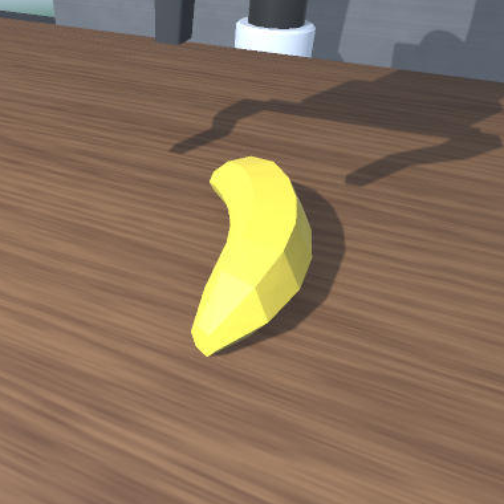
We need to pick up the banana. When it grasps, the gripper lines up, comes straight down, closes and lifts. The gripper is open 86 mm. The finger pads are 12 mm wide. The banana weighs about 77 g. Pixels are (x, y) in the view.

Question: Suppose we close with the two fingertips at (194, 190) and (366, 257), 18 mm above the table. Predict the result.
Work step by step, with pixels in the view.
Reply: Way in: clear.
The fingers overlap it by 13 mm from their tips.
They meet a corner or a slope.
That's too steep for friction to hold.
Answer: It slips out of the fingers as they lift.
